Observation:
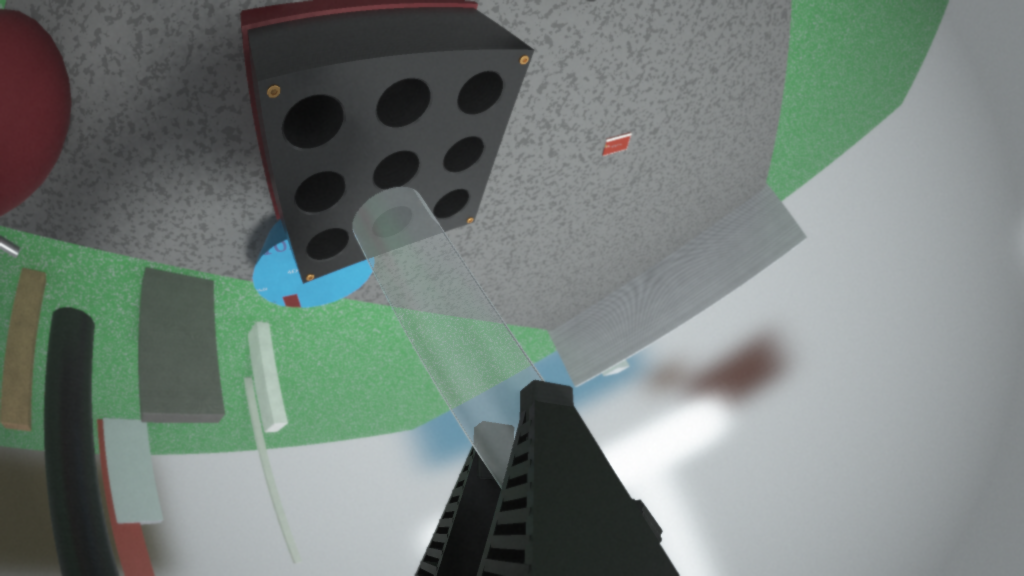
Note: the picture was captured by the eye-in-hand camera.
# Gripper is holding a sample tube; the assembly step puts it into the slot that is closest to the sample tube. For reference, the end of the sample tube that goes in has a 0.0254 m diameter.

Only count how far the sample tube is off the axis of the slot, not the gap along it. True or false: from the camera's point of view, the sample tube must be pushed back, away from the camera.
False
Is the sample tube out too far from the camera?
Yes
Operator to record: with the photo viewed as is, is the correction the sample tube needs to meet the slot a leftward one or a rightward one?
Leftward
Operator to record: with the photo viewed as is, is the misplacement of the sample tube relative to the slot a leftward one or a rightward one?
Rightward
